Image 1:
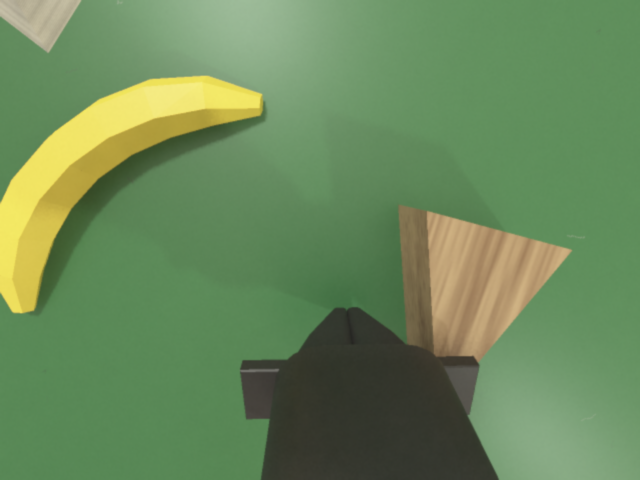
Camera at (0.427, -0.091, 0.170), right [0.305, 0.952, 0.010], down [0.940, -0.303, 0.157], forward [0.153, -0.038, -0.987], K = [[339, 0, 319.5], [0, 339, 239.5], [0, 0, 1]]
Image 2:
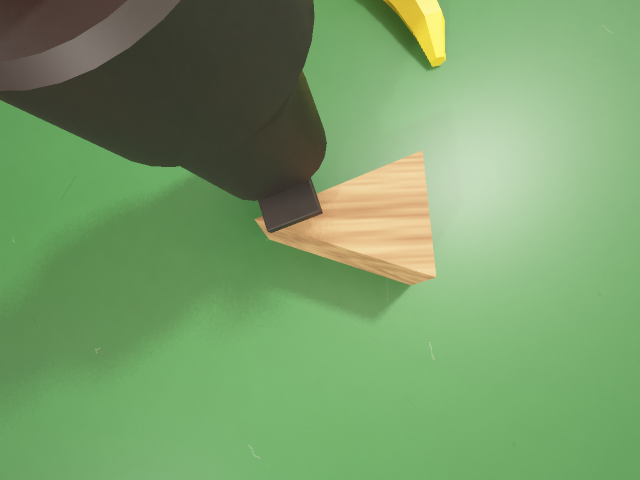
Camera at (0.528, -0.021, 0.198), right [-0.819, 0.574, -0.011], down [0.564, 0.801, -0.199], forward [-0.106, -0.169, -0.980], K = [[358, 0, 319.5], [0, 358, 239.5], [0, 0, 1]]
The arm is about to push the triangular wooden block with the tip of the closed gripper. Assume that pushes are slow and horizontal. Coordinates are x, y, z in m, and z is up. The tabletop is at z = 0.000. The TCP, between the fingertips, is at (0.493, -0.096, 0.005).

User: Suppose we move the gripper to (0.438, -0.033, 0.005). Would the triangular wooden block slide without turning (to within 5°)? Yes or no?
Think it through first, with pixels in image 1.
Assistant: The push goes from (346, 312) to (437, 169).
In image 1, it goes mostly up.
The center of mass is at (454, 278). Projected to the push's height, it's at (440, 269).
The push's line passes left of the center of mass.
Pushing up, left of the center of mass, turns it clockwise.
Answer: No

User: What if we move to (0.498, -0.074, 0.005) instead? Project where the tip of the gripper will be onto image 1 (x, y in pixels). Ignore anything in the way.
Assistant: (390, 308)

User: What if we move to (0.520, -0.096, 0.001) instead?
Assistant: (360, 354)

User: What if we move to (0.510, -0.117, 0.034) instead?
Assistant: (316, 387)

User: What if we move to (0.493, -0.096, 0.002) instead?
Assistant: (346, 310)
